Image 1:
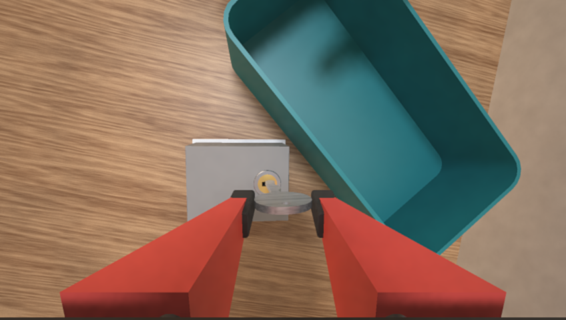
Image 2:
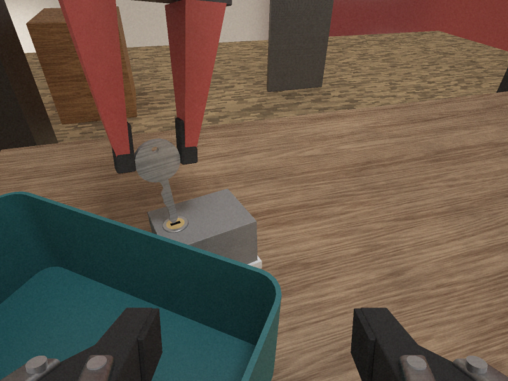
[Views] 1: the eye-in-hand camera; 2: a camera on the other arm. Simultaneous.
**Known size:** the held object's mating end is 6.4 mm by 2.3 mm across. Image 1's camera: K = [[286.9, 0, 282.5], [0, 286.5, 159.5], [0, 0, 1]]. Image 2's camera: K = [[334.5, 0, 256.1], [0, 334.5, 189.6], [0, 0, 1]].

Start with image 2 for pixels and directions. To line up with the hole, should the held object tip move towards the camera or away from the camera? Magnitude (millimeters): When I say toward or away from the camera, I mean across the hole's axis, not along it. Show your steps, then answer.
Image 2: leading end at (173, 221), hole at (175, 223)
Image 1: leading end at (269, 181), hole at (267, 183)
Let g be the gap along the axis, d the offset away from image 2's camera, and s the offset to the right in image 2
s ≈ -0.9 mm
In image 2 it looks 1.2 mm out along the axis: 0.8 g + 0.6 d = 1.2
In image 1 it looks -0.8 mm out along the axis: 0.22 g + 0.85 d - 0.47 s = -0.8
Solving: g = 3.2 mm, d = -2.3 mm
Answer: Away, 2.3 mm
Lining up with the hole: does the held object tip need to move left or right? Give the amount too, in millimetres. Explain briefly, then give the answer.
Leading end at (173, 221), hole at (175, 223)
Gap along the axis ≈ 3.1 mm
Pushed straight in, it lands at (174, 225)
Its miss has a component of 1.3 px left
Scale that way ≈ 1.52 px/mm
Offset = 1.3 / 1.52 = 0.9 mm
Answer: Right, 0.9 mm
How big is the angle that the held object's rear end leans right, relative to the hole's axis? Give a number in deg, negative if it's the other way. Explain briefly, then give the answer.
Leading end at (173, 221)
50 mm back along its center line: (156, 156)
If it were straight, that would be at (160, 155)
The difference has a component of 4.7 px left
At about 1.75 px/mm, that's 4.7 / 1.75 = 2.7 mm
Its rear end leans asin(2.7 / 50) = 3° that way, so its leading end points right
Answer: -3
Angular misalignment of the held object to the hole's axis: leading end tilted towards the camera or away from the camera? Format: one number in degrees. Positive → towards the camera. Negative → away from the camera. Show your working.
If it were straight, the held object would be seen about 54° from end-on
It's seen about 53° from end-on
Its rear end leans 54 - 53 = 1° towards the camera, so its leading end points away from the camera
Answer: -1
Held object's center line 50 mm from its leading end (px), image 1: (284, 204)
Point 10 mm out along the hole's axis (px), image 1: (268, 187)
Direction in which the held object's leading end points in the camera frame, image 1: [-0.18, -0.13, 0.98]
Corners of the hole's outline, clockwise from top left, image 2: (169, 223), (179, 220), (180, 222), (171, 226)
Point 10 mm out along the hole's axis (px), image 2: (173, 211)
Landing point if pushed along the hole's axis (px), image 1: (269, 180)
